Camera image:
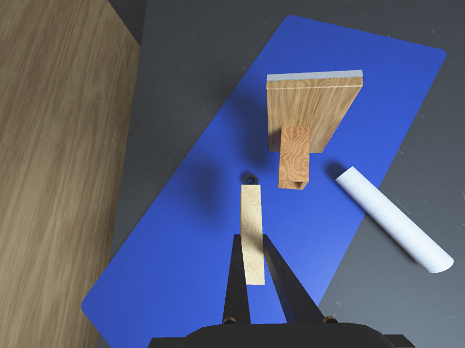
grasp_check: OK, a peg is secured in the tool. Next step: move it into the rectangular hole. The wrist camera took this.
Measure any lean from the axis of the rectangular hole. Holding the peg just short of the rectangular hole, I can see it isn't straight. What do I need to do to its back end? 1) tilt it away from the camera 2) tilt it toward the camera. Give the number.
1
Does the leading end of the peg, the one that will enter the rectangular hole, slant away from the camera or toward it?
away
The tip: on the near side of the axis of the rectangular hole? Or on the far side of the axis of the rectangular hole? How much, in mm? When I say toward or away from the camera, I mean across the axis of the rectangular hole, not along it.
Can't tell exactly from this view: probably between 14.0 mm to the near side and 2.0 mm to the far side. A closer look or another angle would help.
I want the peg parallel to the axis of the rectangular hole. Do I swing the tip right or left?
right
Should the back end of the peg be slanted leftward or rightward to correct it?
It should be slanted leftward.
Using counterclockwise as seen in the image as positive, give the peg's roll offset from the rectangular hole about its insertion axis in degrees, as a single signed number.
-11
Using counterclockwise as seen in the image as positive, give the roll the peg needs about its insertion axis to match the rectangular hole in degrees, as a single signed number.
11
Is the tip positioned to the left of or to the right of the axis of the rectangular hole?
left
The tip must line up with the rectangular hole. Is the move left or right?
right
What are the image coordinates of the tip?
(249, 189)
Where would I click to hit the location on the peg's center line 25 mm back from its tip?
(250, 214)
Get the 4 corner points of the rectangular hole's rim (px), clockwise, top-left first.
(283, 180), (302, 182), (299, 188), (281, 187)
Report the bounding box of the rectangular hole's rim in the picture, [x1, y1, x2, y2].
[281, 180, 302, 188]
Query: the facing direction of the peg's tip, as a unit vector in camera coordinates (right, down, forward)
[0.02, -0.91, 0.42]
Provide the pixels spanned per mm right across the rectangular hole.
1.0
